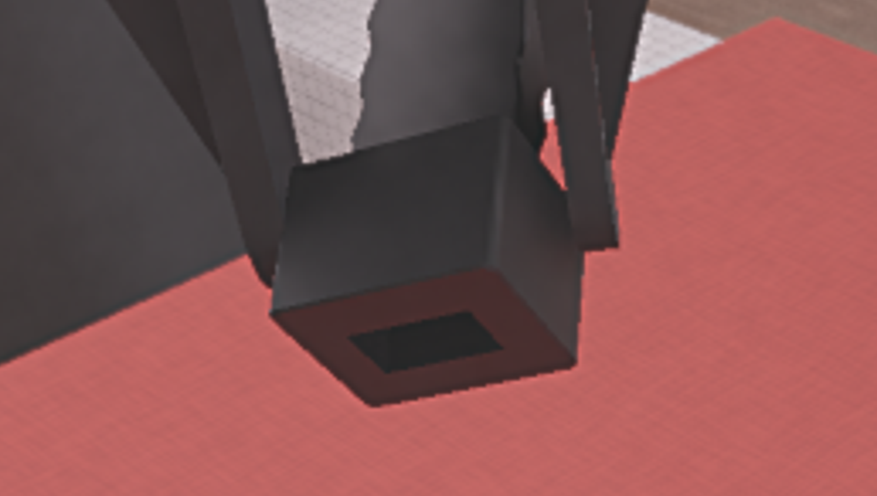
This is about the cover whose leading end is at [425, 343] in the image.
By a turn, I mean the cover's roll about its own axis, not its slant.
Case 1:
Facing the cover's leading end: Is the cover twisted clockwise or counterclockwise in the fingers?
Counterclockwise
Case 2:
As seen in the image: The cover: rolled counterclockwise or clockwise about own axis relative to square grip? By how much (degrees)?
Counterclockwise, 19°
